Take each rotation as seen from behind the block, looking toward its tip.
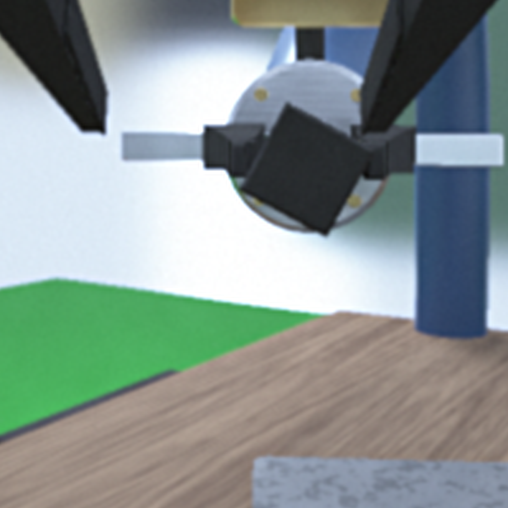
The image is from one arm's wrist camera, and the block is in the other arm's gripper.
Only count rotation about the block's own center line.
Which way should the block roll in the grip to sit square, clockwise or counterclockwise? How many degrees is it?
28 deg clockwise
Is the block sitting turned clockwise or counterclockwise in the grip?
counterclockwise
